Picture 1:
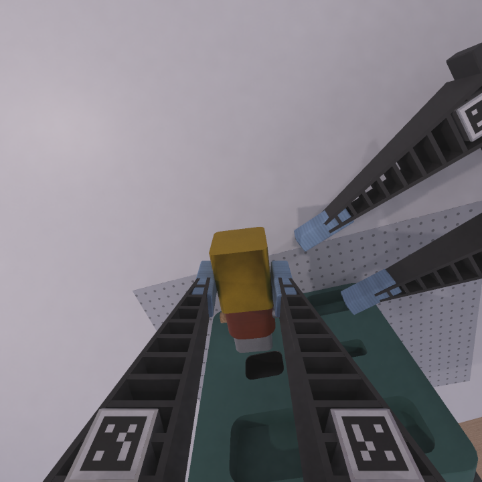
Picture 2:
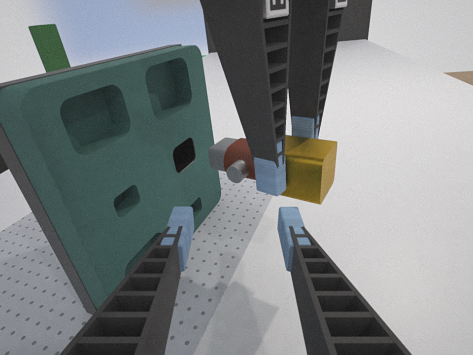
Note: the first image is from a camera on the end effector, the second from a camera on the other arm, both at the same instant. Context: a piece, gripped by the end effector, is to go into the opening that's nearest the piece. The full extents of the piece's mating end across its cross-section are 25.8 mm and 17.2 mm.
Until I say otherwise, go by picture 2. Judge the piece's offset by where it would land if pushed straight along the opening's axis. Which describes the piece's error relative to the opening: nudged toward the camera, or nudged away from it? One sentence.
It's nudged toward the camera.

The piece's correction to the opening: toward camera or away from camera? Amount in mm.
Away from camera, 2.1 mm.

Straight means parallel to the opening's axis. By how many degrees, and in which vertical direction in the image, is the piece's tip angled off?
4° up

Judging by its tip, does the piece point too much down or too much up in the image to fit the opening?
up

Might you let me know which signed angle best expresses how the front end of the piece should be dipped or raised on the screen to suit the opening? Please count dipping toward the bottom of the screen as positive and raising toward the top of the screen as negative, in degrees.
+4°

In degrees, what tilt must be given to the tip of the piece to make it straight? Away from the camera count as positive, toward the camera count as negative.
-7°

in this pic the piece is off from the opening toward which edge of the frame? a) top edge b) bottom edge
a

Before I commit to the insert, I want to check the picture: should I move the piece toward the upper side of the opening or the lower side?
Move it toward the lower side in the picture.
